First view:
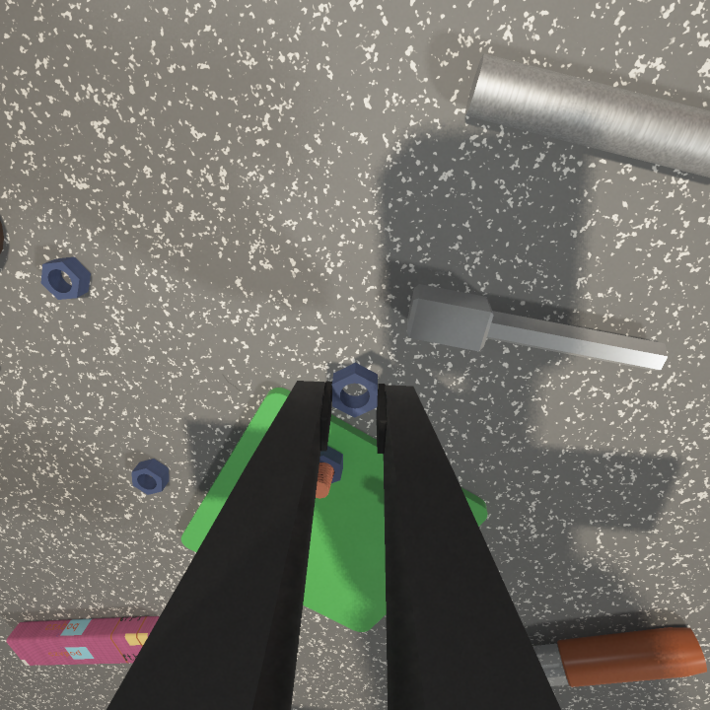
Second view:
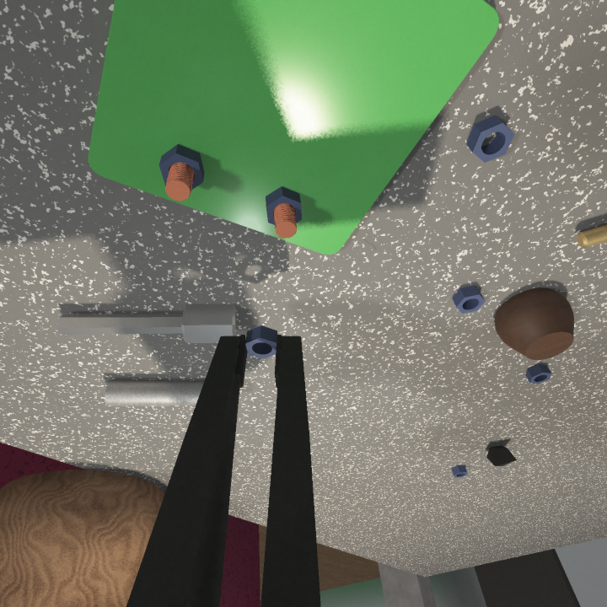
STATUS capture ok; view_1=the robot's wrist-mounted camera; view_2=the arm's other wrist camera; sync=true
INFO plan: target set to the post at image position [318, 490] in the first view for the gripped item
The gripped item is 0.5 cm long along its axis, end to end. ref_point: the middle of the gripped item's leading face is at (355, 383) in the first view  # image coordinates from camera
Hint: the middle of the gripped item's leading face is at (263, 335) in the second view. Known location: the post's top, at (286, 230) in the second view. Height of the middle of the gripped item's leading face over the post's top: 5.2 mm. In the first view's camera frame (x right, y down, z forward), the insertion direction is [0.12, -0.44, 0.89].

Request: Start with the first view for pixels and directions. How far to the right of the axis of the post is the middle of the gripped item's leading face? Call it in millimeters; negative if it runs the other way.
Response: 2.1
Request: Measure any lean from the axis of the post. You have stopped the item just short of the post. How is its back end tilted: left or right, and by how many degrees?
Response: Right, 6°
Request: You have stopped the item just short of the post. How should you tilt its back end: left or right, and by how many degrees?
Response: Left, 6°
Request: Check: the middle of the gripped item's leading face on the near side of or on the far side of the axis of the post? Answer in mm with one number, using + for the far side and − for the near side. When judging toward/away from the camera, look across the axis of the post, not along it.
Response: -38.5
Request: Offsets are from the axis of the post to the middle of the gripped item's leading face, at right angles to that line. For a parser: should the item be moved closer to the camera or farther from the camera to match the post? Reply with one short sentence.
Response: It should be moved farther from the camera.
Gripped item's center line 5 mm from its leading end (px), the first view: (354, 395)
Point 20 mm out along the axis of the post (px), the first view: (301, 551)
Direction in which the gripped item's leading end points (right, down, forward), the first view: [0.02, -0.45, 0.89]
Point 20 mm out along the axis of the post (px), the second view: (291, 282)
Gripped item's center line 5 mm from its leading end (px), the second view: (262, 348)
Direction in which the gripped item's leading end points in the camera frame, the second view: [0.00, -0.73, 0.68]
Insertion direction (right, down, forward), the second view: [-0.10, -0.72, 0.68]
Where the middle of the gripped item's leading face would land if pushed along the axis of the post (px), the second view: (262, 323)
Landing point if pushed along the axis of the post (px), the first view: (358, 372)
